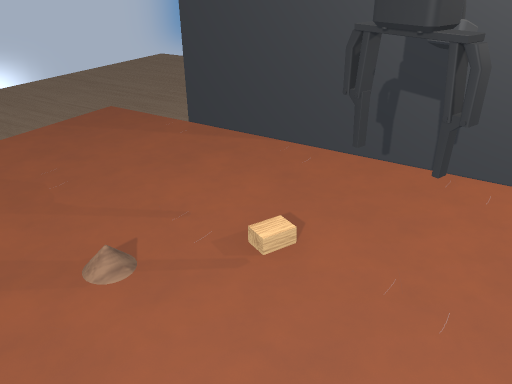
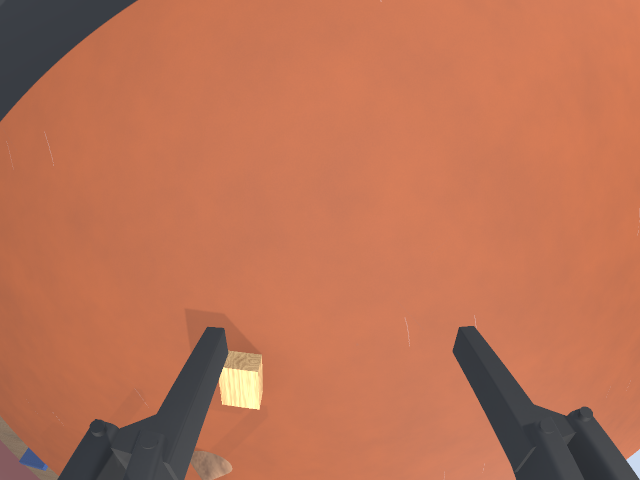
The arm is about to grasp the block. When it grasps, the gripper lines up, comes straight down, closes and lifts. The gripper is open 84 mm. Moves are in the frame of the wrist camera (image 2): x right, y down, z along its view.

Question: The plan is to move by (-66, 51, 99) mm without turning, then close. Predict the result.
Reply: It's held firmly, and lifts cleanly.

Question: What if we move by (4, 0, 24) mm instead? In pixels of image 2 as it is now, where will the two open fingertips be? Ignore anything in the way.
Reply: (250, 325) and (442, 324)

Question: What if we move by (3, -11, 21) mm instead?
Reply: (247, 301) and (445, 301)
